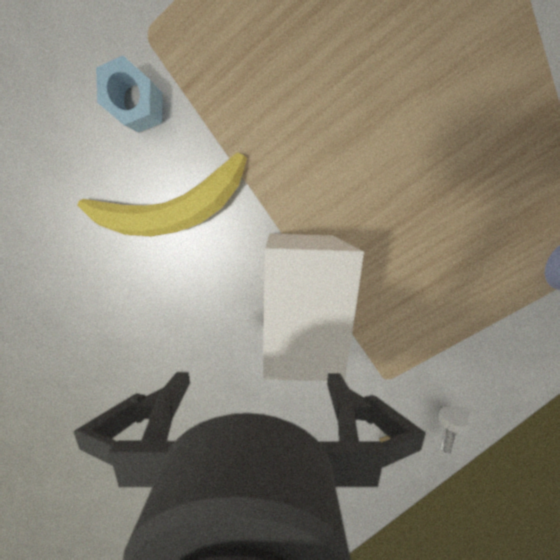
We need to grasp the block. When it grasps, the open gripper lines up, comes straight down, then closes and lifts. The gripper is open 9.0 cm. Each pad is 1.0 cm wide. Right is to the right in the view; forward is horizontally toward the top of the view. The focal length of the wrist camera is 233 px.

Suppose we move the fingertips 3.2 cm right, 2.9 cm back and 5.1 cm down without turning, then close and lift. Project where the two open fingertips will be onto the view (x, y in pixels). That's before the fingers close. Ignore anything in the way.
(249, 364) and (349, 365)

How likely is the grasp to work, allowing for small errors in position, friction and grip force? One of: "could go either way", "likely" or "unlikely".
unlikely
